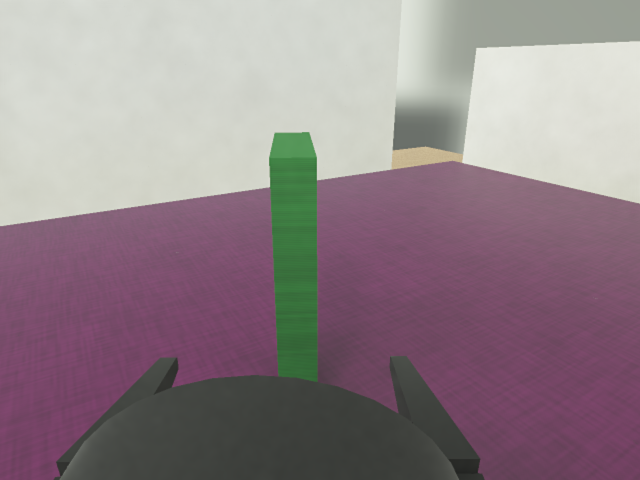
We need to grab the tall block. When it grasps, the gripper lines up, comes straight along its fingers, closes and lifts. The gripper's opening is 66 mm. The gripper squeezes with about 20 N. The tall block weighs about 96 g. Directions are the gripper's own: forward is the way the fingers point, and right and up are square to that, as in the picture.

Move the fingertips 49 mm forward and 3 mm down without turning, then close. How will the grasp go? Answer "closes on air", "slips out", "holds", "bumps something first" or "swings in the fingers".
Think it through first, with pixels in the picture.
Open fingertips: (213, 293) and (370, 293)
Their height above the table: 55 mm
Way in: clear.
The fingers overlap it by 19 mm from their tips.
Width at the pads: 15 mm
Once gripped, the pads press on it head-on.
Weight: about 96 g
Center of mass: (295, 276)
The pads can hold that.
Answer: holds

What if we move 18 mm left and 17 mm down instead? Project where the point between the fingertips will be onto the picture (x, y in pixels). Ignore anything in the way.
(229, 406)

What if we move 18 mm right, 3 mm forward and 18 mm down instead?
(340, 398)

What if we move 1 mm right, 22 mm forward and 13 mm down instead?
(293, 352)

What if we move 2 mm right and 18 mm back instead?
(288, 402)
